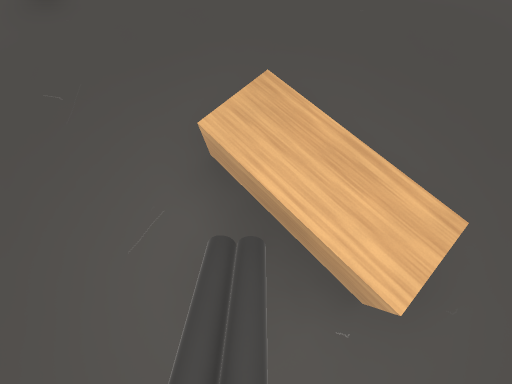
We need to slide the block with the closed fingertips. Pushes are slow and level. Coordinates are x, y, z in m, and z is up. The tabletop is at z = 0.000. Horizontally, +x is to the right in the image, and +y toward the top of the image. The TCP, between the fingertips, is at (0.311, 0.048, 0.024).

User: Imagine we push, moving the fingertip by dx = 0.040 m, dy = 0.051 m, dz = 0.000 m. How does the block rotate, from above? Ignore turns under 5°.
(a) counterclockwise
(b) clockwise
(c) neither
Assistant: b

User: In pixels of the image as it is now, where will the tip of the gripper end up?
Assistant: (313, 156)

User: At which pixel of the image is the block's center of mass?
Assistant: (313, 181)
